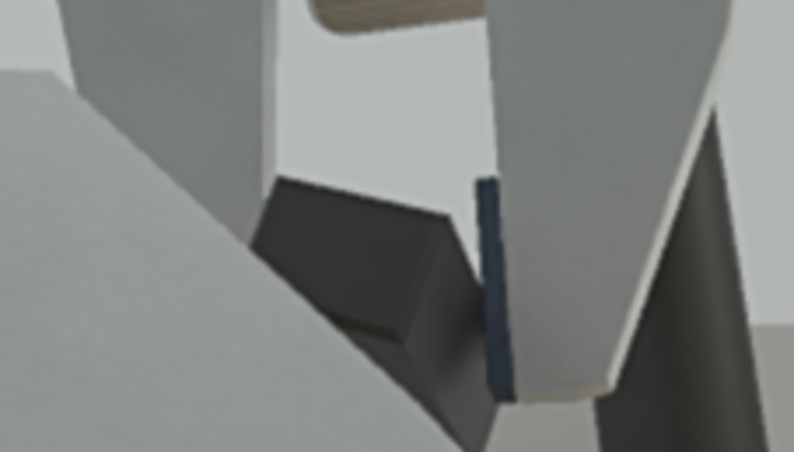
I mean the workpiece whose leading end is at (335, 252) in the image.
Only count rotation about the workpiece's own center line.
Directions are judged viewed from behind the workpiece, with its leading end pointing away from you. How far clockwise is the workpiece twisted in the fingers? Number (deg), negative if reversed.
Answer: -20

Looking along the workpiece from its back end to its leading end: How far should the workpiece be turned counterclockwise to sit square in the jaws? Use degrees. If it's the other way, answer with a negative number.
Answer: -20

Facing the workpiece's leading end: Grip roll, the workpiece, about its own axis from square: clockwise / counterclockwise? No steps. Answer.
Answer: Clockwise

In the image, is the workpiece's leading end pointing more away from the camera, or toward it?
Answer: Toward

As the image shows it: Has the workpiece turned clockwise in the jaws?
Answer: Yes
